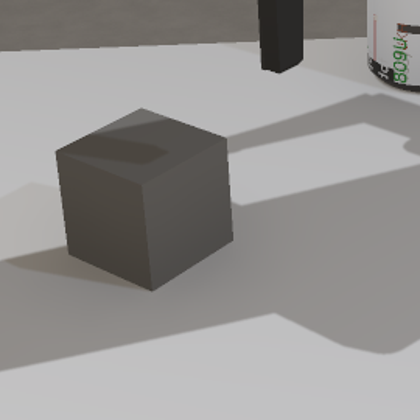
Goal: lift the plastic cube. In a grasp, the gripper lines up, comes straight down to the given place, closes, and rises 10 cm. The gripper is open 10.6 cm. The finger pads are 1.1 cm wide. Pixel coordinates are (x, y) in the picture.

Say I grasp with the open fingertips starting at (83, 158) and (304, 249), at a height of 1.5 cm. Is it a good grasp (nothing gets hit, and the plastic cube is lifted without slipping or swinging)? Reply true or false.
true
